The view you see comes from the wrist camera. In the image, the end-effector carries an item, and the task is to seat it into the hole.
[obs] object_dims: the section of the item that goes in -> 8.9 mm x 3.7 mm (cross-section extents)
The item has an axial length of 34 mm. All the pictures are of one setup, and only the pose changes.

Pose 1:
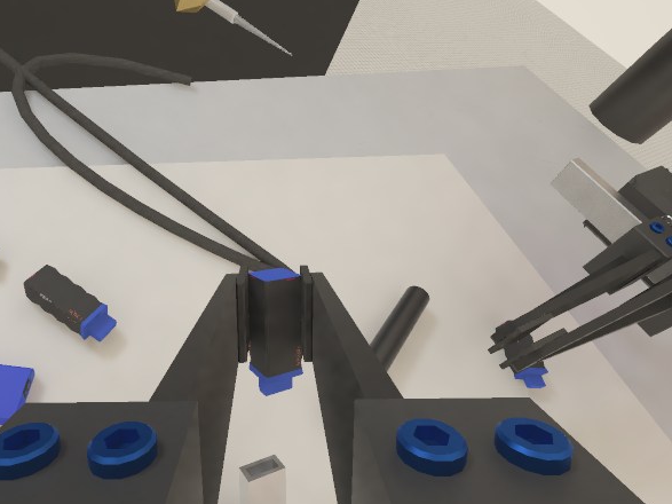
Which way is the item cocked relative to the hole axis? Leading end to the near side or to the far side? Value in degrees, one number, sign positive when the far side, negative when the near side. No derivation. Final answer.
0
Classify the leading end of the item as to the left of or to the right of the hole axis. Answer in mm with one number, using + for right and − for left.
4.3
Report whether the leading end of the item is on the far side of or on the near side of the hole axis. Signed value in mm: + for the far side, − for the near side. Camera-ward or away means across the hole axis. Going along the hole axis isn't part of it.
2.4
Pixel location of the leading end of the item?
(275, 389)
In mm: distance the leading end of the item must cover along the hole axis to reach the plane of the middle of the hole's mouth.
23.6 mm

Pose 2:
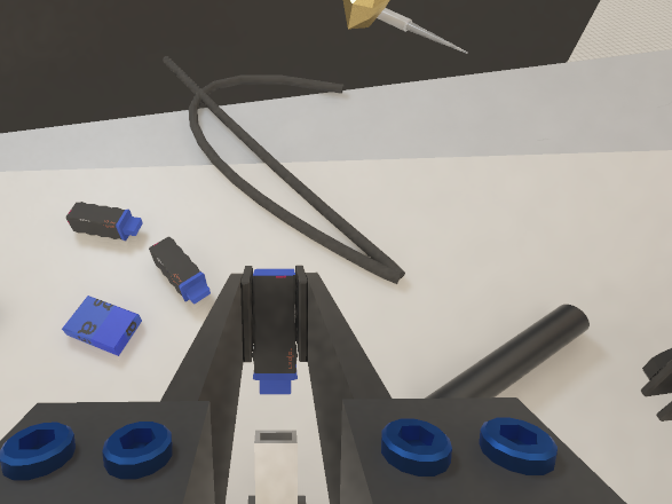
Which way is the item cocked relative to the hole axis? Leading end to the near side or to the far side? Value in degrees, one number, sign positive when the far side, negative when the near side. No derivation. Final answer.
0
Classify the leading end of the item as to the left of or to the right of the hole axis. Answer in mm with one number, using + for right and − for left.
0.1
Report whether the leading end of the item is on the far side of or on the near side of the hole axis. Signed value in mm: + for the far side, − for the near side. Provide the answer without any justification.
0.1
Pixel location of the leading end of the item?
(275, 391)
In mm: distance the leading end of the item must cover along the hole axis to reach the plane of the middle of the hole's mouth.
13.5 mm

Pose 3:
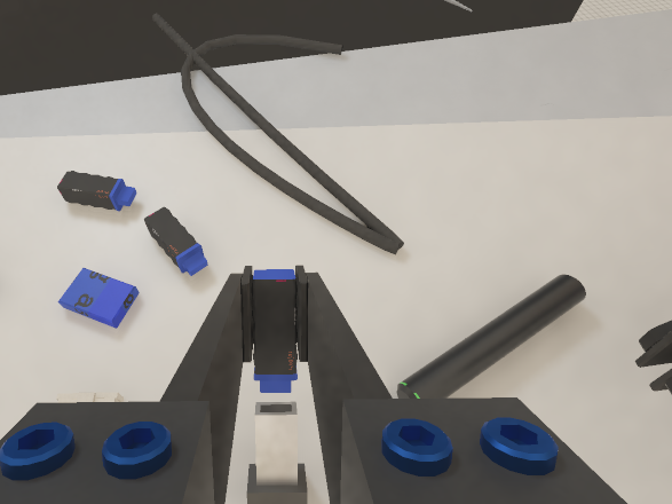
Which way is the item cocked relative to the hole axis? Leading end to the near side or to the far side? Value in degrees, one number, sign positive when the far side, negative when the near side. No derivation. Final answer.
0
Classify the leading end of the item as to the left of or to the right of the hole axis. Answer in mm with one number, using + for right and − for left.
0.0
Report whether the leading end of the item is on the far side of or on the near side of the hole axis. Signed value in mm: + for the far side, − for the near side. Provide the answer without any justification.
0.0
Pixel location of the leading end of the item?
(275, 389)
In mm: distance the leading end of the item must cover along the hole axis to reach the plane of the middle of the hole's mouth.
5.9 mm

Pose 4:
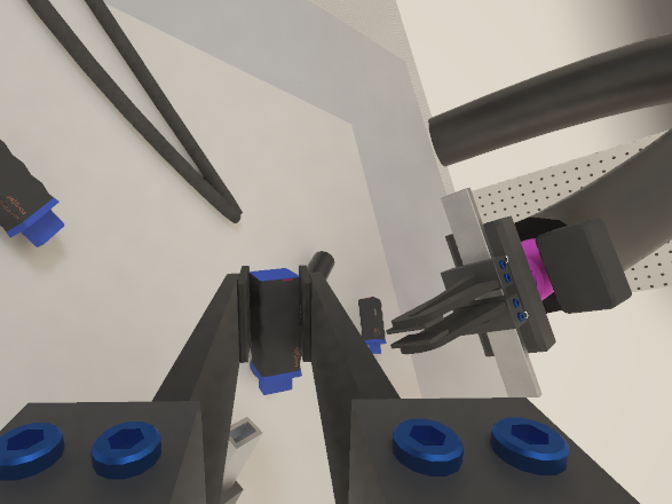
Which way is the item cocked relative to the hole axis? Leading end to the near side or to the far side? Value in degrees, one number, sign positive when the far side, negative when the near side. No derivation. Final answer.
0
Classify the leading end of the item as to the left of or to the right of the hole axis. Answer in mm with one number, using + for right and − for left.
2.4
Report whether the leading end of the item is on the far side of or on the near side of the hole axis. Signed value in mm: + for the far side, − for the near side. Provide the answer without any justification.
6.6
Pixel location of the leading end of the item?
(275, 389)
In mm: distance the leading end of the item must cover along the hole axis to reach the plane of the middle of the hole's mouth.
13.2 mm

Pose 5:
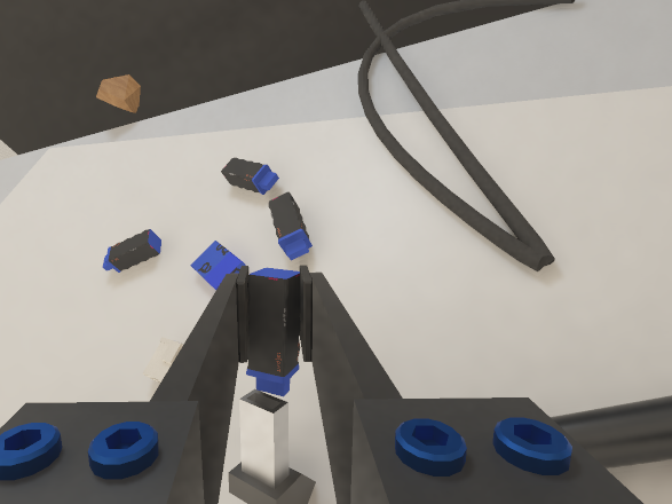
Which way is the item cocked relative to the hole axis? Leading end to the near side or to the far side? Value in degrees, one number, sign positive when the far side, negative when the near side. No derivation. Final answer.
-2
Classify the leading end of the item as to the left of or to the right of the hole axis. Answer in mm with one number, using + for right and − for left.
2.6
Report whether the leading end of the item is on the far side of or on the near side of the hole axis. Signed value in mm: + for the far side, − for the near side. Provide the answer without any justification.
3.6
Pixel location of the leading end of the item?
(272, 390)
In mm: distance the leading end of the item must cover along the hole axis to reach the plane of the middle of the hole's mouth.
0.9 mm

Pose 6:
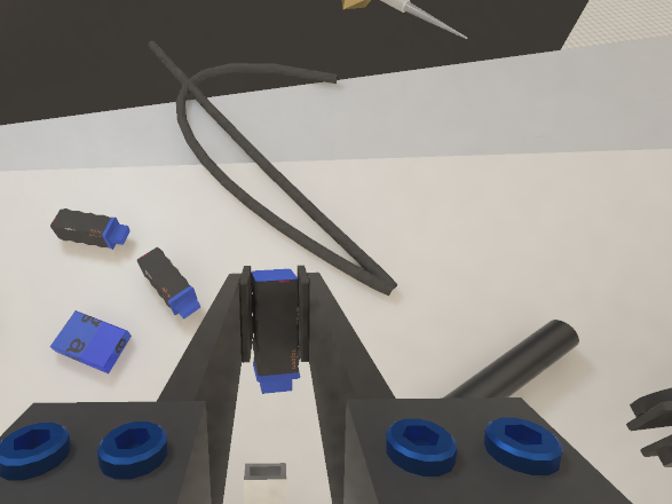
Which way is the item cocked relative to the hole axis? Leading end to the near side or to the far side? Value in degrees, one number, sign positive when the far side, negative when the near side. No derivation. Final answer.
1
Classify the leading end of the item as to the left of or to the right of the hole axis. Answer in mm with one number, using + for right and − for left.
3.5
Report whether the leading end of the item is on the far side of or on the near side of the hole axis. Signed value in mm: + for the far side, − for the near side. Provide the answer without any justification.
4.8
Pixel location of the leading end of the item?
(276, 389)
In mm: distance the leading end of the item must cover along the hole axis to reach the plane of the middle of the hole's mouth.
23.1 mm

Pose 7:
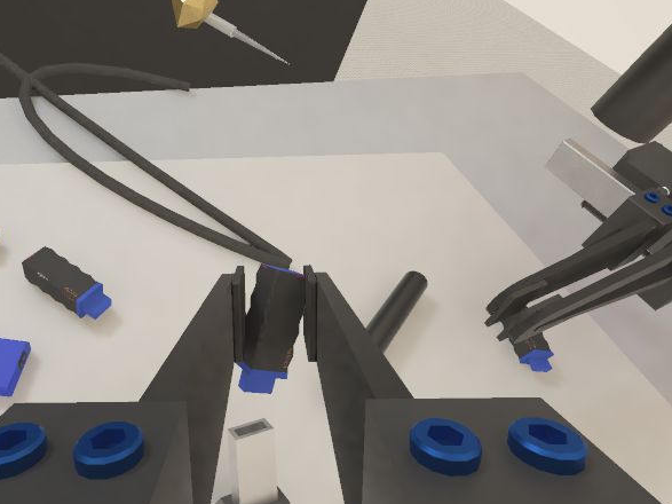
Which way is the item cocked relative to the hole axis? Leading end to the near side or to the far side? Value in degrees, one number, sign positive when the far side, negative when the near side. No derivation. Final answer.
-6
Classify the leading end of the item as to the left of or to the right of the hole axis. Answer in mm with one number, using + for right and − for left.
1.8
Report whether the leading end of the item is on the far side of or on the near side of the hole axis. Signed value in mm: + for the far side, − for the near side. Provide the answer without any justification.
-4.7
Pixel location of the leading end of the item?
(254, 390)
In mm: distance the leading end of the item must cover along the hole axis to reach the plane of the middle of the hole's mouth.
14.0 mm

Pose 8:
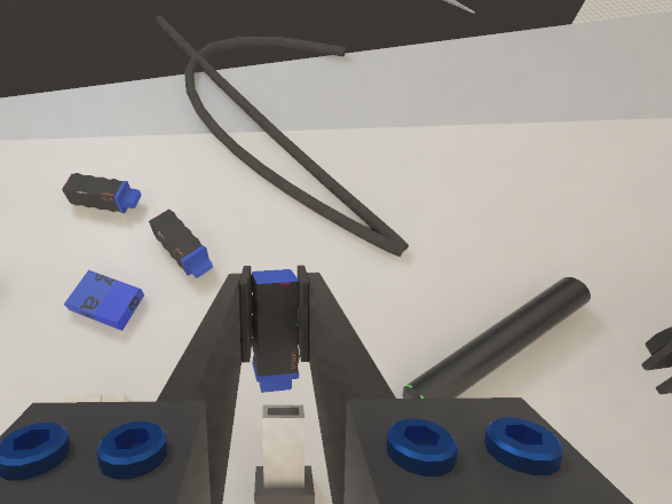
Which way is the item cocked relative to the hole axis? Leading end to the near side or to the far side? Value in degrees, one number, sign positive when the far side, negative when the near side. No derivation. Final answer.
4
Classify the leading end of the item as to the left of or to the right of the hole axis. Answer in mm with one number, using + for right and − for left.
-2.3
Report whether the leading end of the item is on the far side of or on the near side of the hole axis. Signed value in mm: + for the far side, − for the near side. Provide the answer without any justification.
1.4
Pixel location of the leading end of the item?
(275, 387)
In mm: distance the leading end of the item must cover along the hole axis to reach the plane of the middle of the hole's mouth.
6.7 mm
